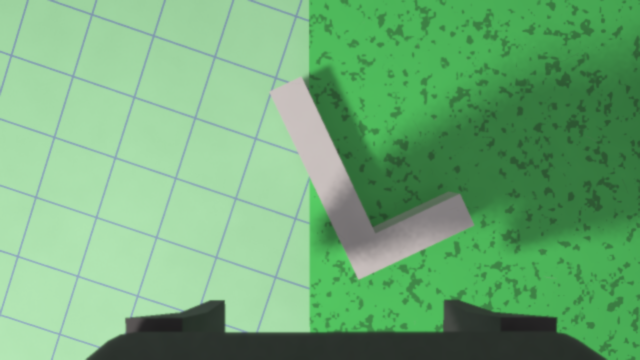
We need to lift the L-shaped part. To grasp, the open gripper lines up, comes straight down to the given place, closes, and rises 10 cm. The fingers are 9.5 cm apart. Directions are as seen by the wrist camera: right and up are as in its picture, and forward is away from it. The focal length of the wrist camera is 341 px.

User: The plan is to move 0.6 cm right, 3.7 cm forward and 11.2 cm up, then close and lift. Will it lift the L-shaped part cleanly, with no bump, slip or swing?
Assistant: Yes
